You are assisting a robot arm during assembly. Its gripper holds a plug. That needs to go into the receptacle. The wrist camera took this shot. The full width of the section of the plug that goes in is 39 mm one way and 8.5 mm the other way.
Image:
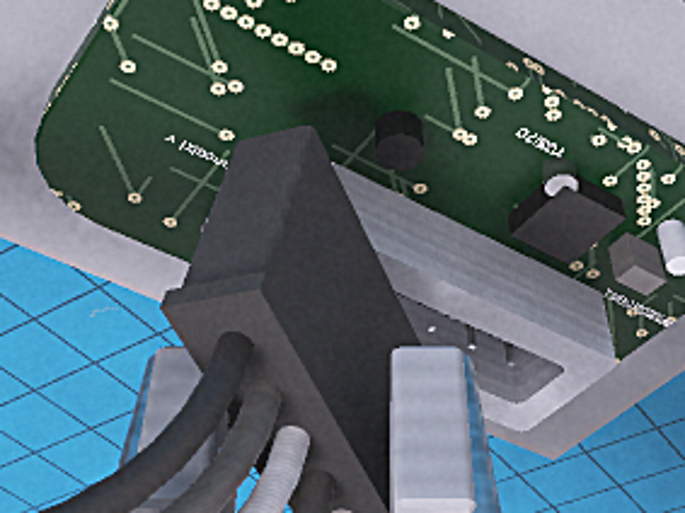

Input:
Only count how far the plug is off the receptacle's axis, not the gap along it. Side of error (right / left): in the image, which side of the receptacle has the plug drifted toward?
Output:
Left
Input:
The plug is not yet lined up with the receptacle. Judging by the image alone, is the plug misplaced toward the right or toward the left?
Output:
Toward the left
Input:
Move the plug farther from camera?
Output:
Yes
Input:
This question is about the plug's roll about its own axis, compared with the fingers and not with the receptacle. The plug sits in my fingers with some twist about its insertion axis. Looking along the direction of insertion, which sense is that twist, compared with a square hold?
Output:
Counterclockwise
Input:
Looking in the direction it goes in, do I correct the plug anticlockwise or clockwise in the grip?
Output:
clockwise
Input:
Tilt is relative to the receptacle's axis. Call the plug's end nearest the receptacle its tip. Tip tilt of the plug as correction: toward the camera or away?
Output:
As correction, the tip should be tilted 5° toward the camera.
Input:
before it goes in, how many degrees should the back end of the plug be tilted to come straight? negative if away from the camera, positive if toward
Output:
-5°
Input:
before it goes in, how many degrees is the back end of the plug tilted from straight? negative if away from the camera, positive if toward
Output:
+5°
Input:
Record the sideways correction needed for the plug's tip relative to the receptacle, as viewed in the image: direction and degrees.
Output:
Left, 8°
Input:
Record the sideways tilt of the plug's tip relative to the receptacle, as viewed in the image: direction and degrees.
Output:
Right, 8°
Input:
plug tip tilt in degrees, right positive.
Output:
8
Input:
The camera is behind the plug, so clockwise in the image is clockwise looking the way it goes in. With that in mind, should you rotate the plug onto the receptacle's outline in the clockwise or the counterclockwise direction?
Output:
Rotate it in the counterclockwise direction.
